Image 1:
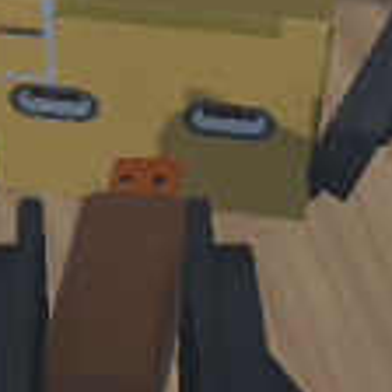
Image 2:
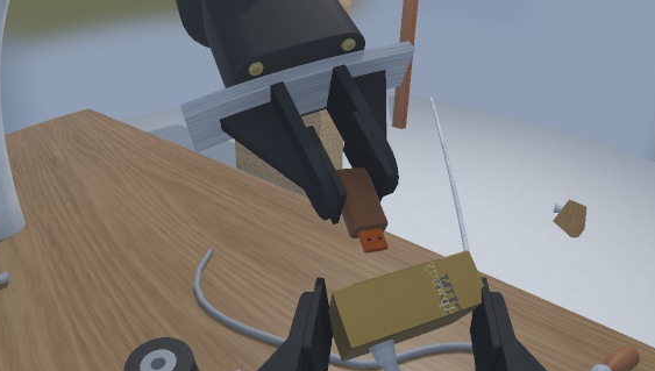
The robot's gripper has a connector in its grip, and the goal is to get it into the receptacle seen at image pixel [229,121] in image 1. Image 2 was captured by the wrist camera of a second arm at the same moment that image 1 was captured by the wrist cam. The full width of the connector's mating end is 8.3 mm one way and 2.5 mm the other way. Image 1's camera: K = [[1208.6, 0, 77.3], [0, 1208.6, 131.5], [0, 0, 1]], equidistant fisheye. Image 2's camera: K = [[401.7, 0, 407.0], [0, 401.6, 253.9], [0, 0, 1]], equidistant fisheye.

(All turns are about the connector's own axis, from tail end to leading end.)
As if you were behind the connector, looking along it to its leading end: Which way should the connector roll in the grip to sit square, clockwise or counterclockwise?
clockwise

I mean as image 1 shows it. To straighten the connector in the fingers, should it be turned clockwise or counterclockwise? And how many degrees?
12 deg clockwise

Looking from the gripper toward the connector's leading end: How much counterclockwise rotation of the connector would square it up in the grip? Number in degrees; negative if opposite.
-12
